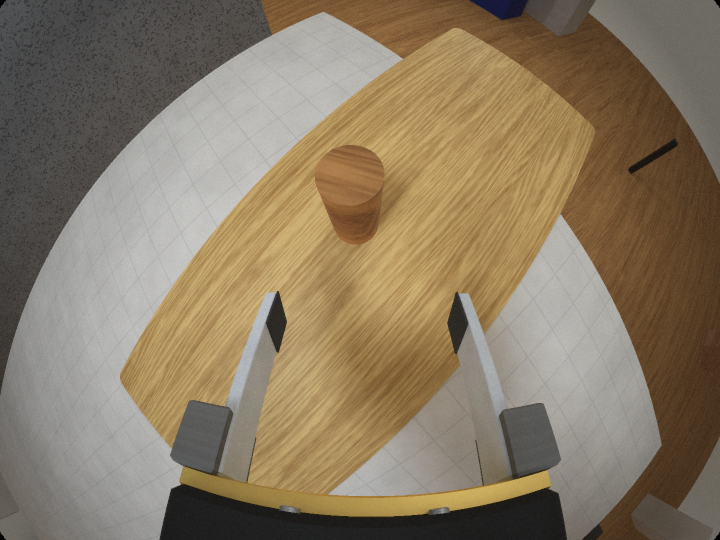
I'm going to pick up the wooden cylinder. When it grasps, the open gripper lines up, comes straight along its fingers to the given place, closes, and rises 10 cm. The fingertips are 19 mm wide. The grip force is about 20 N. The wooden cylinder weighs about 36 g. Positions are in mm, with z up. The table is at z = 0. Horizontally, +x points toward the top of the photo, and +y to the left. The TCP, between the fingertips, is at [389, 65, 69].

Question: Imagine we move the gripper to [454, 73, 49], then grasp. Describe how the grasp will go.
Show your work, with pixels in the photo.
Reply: Open fingertips: [285, 189] and [418, 188]
Their height above the table: 49 mm
Way in: clear.
The fingers overlap it by 33 mm from their tips.
Width at the pads: 31 mm
Once gripped, the pads press on it head-on.
Weight: about 36 g
Center of mass: [353, 203]
The pads can hold that.
Answer: It's held firmly, and lifts cleanly.
